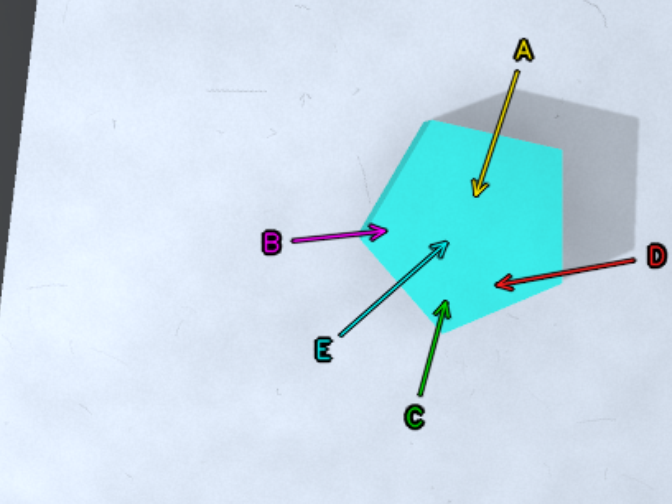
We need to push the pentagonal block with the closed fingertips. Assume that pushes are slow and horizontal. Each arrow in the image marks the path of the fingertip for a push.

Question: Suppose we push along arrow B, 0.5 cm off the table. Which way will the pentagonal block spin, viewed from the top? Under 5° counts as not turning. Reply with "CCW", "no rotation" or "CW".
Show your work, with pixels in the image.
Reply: The push goes from (293, 240) to (384, 231).
In the image, it goes mostly right.
The center of mass is at (466, 225).
The push's line passes through the center of mass.
Pushing right, through the center of mass, slides it with almost no turn.
Answer: no rotation
